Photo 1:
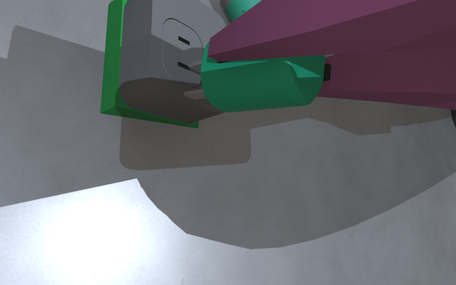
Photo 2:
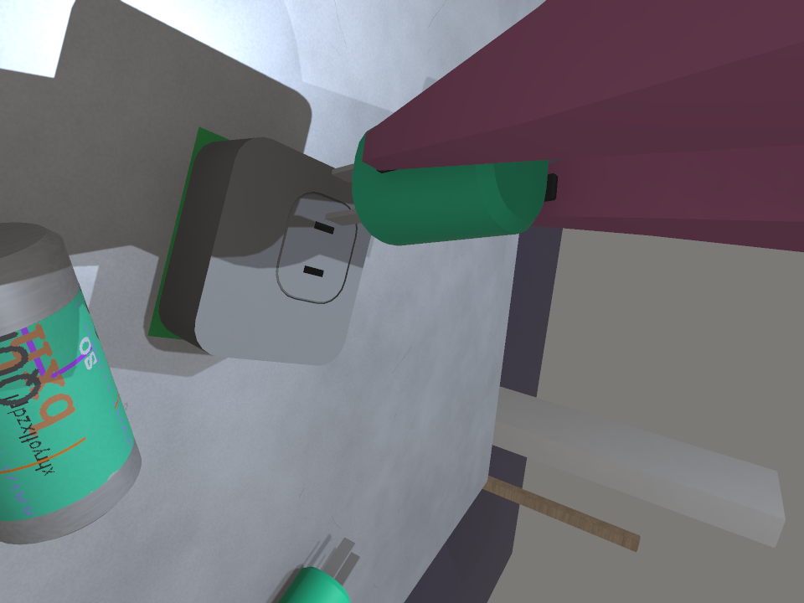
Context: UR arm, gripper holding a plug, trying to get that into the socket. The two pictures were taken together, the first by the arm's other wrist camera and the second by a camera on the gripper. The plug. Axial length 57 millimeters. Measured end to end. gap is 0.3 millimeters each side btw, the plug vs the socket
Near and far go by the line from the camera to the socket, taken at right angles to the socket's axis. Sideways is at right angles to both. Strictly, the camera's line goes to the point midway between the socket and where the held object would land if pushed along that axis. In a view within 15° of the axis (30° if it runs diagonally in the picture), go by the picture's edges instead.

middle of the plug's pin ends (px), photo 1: (191, 81)
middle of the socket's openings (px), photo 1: (183, 53)
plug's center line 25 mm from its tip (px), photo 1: (233, 73)
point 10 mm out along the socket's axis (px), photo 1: (199, 45)
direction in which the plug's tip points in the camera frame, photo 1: [-0.74, 0.00, 0.67]
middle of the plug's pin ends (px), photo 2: (336, 197)
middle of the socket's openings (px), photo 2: (319, 249)
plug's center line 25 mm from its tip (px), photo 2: (403, 184)
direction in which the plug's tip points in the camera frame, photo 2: [-0.74, 0.00, 0.67]
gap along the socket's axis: 3.7 mm
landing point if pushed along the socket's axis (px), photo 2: (328, 197)
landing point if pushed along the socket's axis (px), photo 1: (185, 84)
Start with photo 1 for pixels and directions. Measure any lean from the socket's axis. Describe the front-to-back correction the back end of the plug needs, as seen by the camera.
Leaning away from the camera
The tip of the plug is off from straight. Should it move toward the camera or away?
toward
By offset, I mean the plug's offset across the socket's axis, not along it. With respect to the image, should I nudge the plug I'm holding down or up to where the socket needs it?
up
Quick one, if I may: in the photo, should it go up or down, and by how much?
Up, 12.4 mm
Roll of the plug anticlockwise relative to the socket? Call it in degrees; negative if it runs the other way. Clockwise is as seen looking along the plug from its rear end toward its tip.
-1
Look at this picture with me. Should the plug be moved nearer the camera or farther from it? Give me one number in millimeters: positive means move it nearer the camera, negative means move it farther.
-8.3 mm
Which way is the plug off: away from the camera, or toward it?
toward
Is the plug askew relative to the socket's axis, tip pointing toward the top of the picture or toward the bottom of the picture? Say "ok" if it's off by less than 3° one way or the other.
up
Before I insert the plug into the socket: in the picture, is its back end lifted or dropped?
Dropped
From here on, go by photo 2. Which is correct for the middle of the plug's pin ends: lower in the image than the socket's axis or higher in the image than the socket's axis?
higher
